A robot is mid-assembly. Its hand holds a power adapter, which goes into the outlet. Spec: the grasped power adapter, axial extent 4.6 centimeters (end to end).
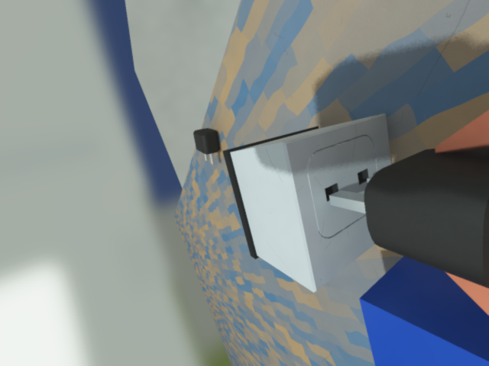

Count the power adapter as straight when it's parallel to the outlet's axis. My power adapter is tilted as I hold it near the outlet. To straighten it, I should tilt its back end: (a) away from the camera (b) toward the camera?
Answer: a

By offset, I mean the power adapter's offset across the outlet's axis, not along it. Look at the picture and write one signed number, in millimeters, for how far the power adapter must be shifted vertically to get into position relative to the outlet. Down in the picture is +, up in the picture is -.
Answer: -1.9 mm

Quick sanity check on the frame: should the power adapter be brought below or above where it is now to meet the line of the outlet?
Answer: Above

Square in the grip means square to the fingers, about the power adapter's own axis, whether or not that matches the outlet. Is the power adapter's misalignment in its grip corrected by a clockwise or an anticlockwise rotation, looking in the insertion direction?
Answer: Clockwise

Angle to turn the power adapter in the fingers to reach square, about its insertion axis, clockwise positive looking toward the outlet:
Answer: +18°

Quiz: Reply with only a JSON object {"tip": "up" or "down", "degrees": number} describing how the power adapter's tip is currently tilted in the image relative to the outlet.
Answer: {"tip": "up", "degrees": 3}

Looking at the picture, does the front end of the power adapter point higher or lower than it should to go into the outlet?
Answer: higher

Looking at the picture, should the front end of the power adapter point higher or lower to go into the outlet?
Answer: lower
